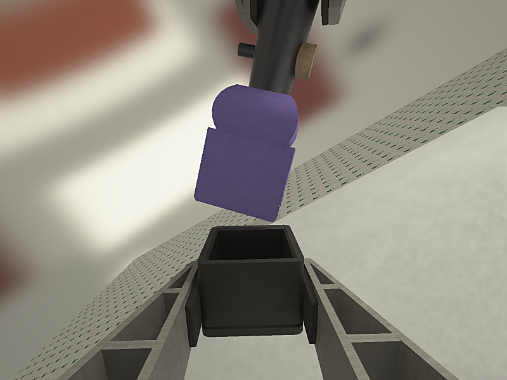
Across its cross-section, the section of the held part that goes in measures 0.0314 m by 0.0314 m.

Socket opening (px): [250, 240]
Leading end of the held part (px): [242, 203]
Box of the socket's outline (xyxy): [207, 227, 294, 259]
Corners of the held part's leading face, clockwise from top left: [195, 200], [219, 189], [278, 206], [273, 222]
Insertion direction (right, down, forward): [0.02, 0.98, 0.20]
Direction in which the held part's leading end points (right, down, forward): [-0.24, 0.96, 0.17]
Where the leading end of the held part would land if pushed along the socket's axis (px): [243, 238]

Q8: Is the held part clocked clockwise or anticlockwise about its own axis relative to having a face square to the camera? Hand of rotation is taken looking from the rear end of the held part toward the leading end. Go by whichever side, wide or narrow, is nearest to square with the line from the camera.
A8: Clockwise

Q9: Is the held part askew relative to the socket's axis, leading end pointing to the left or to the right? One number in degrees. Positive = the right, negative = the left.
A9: -15

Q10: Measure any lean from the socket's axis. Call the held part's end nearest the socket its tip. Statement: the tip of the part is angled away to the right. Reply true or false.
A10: false

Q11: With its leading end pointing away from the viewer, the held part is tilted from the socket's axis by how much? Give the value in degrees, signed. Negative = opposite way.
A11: -1

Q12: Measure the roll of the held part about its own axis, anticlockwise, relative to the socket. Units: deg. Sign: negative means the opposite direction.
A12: -11

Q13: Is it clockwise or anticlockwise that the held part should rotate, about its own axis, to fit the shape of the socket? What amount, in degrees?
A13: Anticlockwise, 11 degrees
